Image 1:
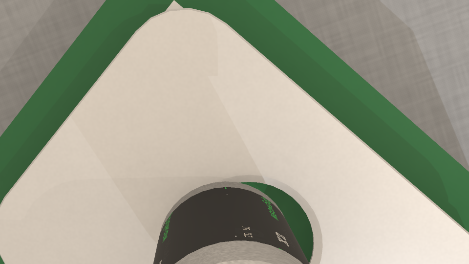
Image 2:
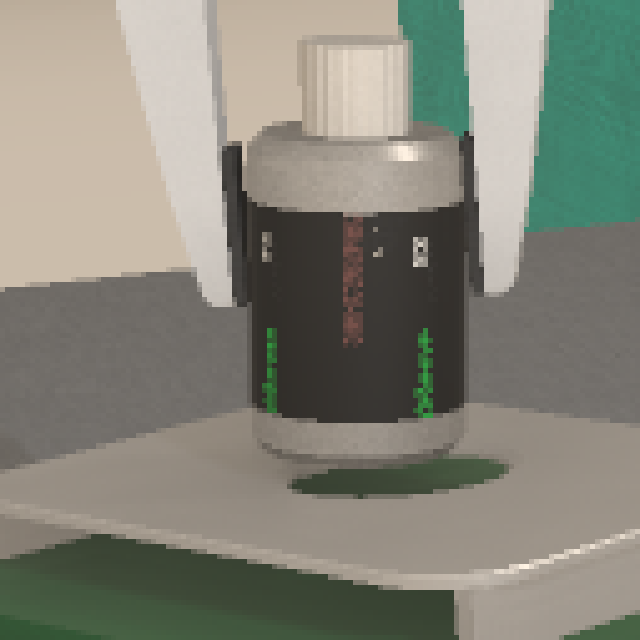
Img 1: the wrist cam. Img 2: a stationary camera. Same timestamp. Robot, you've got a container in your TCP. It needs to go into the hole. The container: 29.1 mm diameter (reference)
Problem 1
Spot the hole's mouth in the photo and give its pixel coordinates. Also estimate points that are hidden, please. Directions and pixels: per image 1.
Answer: (248, 246)
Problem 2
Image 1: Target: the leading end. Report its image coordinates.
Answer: (224, 241)
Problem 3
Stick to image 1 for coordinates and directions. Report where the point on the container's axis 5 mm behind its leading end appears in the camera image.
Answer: (225, 250)
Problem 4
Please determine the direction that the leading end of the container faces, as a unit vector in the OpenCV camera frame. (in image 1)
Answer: [-0.08, -0.16, 0.98]
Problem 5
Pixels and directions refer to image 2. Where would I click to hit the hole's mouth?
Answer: (399, 467)
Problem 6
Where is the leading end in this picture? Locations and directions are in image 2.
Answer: (358, 447)
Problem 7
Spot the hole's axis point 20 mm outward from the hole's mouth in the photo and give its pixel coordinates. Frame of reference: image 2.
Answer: (387, 323)
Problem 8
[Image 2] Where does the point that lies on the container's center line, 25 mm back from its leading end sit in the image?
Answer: (357, 266)
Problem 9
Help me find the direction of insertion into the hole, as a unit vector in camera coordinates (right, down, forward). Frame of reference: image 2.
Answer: [0.06, 0.96, 0.26]
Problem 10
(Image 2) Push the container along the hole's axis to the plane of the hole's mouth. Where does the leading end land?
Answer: (360, 465)
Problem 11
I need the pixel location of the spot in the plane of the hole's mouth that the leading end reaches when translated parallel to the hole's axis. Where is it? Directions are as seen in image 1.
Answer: (224, 237)
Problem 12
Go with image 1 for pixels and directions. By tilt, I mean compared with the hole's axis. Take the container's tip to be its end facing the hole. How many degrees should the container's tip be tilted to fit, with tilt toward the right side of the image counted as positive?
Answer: 4°
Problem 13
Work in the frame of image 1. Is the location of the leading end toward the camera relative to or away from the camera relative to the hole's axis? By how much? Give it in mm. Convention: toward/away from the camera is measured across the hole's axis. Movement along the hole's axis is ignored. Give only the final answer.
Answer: Toward, 2.3 mm
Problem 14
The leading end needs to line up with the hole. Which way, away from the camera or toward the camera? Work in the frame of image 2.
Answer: Toward
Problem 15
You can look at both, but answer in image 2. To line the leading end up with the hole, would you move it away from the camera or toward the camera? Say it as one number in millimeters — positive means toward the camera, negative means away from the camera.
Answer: +3.0
